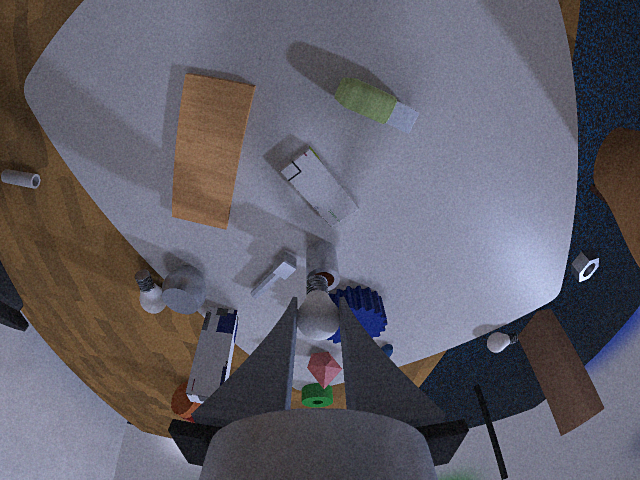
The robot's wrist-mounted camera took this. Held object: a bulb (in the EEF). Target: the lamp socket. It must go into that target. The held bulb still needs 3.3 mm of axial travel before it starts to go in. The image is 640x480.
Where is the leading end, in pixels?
(316, 282)
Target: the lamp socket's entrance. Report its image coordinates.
(323, 280)
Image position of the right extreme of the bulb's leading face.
(327, 281)
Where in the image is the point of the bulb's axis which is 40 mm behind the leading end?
(319, 333)
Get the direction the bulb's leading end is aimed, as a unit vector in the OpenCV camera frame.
[-0.03, -0.58, 0.81]
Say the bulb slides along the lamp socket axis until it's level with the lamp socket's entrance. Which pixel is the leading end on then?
(316, 278)
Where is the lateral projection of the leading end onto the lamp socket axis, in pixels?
(323, 283)
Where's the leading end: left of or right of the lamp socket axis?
left
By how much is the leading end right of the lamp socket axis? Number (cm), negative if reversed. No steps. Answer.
-0.41
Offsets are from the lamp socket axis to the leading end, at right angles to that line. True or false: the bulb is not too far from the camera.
True
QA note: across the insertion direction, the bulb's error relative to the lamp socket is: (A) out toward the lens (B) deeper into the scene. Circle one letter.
A
